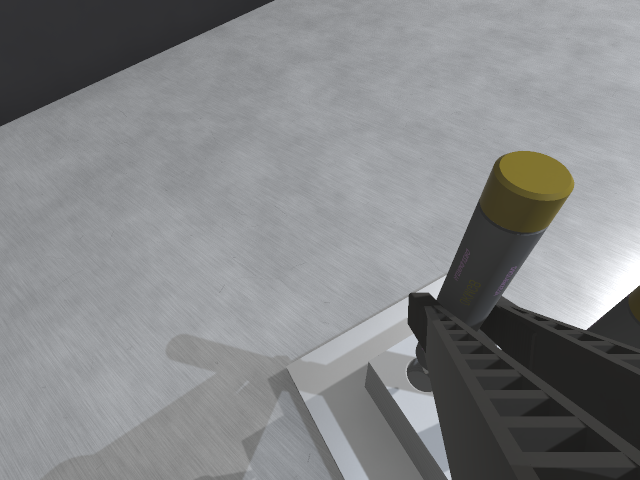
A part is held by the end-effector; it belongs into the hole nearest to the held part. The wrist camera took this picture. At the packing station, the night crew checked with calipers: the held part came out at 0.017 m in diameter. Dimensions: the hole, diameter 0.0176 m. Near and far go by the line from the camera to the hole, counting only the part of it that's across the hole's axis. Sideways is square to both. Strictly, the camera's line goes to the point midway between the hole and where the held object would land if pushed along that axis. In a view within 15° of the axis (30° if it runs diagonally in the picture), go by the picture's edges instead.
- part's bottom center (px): [425, 372]
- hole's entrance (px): [424, 373]
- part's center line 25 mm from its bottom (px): [437, 350]
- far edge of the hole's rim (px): [431, 359]
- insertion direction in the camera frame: [0.05, 0.62, 0.78]
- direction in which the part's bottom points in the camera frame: [0.02, 0.64, 0.77]
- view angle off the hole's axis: 22.2 degrees
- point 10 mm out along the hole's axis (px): [428, 366]
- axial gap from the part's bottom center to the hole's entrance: 9 mm
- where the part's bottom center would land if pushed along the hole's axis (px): [422, 378]
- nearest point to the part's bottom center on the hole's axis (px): [428, 367]

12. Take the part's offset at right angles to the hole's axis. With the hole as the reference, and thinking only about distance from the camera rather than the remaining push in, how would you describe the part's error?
Closer to the camera than the target

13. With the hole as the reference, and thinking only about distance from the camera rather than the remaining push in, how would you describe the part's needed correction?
Further from the camera

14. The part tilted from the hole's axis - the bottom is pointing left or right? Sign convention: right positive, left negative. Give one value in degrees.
-0.5

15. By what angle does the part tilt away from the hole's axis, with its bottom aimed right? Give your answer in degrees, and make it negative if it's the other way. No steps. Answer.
-0.5

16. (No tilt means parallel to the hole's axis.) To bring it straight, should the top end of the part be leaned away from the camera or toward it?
Lean it 2.0 degrees toward the camera.
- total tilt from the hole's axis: 2.0 degrees
